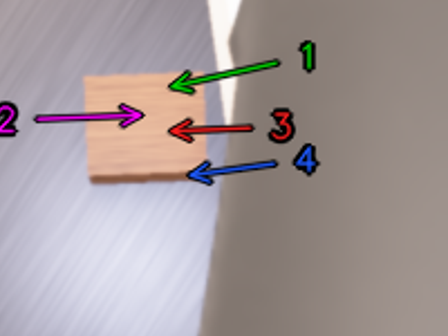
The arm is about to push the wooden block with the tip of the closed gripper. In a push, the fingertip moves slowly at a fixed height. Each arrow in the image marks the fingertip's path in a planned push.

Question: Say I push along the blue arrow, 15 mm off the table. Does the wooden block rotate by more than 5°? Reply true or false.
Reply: true
